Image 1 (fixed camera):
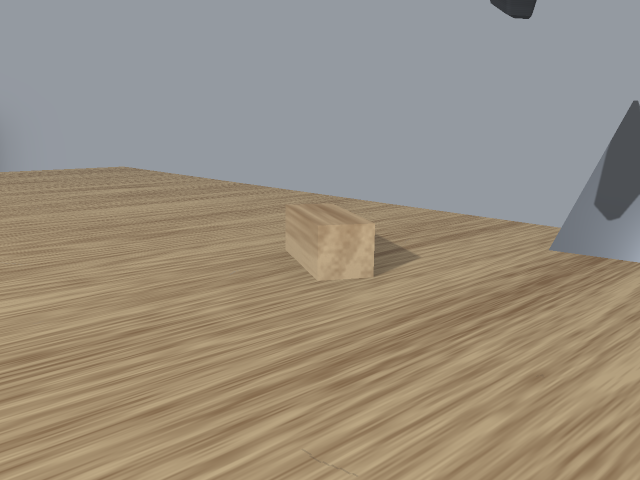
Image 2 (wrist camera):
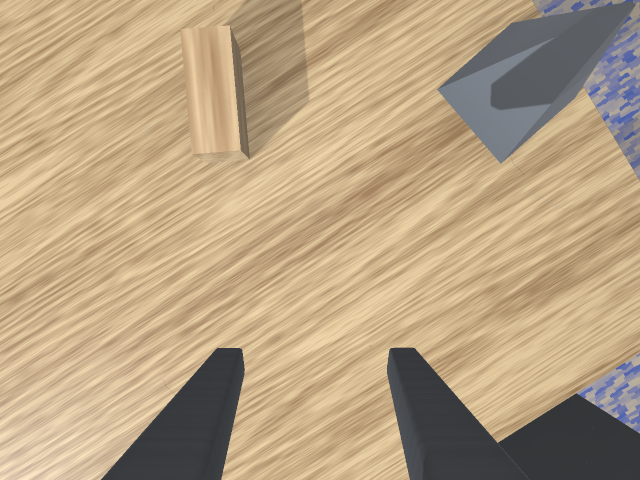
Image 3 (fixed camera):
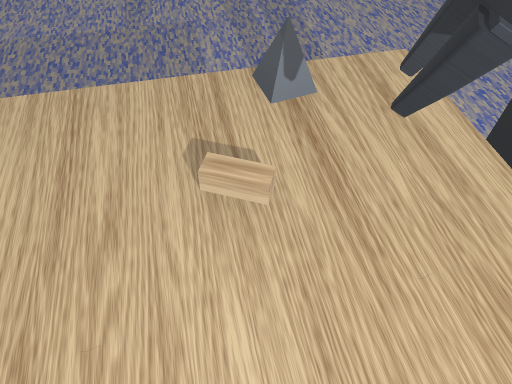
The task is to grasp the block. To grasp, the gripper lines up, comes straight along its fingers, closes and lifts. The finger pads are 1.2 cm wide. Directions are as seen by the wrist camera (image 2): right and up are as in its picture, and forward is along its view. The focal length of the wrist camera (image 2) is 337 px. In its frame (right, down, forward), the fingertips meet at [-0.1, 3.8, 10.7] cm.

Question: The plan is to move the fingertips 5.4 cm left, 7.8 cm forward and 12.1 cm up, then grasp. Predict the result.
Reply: It's held firmly, and lifts cleanly.

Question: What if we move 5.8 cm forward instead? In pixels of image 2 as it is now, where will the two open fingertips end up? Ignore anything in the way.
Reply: [270, 317] and [364, 317]

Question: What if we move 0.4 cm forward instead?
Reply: [246, 355] and [385, 355]
